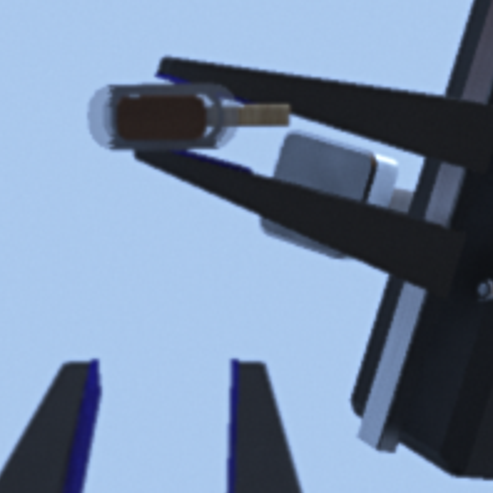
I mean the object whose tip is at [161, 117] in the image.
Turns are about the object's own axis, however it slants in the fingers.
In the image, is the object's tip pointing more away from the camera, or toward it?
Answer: Toward
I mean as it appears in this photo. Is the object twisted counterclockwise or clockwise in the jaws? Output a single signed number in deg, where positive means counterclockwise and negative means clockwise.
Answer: 17
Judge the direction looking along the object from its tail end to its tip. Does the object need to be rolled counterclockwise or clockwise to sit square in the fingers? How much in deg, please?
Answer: 17° counterclockwise
